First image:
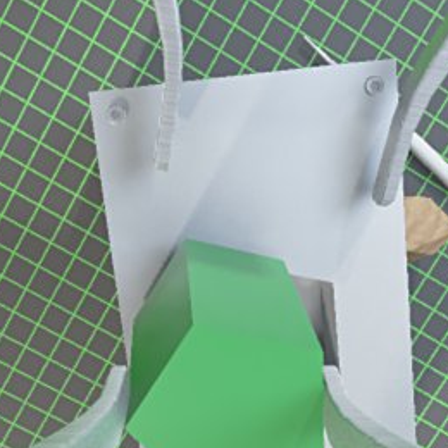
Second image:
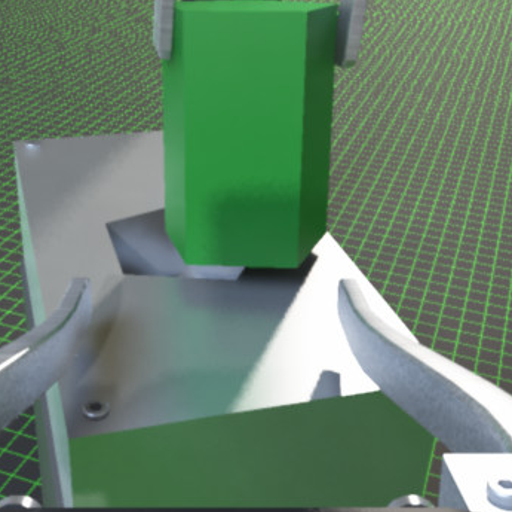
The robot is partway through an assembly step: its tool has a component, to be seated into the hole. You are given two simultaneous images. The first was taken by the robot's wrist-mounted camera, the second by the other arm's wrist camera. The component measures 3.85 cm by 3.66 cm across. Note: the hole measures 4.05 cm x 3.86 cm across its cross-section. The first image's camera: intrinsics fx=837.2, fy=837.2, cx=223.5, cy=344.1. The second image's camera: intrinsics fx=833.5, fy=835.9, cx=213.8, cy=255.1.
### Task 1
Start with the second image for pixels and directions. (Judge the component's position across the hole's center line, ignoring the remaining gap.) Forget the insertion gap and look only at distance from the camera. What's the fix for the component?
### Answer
Move it away from the camera.
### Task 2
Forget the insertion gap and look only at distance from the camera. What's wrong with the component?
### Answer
Too close to the camera.
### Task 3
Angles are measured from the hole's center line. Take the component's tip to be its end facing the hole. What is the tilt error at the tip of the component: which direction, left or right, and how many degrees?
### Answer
Right, 2°
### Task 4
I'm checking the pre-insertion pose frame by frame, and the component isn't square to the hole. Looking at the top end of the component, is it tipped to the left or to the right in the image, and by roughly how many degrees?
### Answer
To the left, about 2°
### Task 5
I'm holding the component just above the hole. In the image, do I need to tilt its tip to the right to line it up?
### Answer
No
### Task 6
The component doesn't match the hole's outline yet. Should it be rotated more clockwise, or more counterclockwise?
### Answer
It should be rotated more counterclockwise.
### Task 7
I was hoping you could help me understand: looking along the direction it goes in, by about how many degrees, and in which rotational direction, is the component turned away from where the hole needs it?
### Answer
2° clockwise
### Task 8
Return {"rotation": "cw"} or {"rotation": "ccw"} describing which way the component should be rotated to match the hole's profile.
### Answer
{"rotation": "ccw"}
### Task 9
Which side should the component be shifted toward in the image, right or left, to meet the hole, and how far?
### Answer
Left, 13.9 mm
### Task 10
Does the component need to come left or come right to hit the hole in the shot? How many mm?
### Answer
Left, 13.9 mm
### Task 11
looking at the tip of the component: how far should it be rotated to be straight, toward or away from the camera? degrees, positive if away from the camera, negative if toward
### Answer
+9°
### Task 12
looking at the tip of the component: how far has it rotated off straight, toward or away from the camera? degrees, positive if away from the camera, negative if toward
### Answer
-9°
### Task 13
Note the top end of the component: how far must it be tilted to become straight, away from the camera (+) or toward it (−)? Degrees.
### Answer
-9°
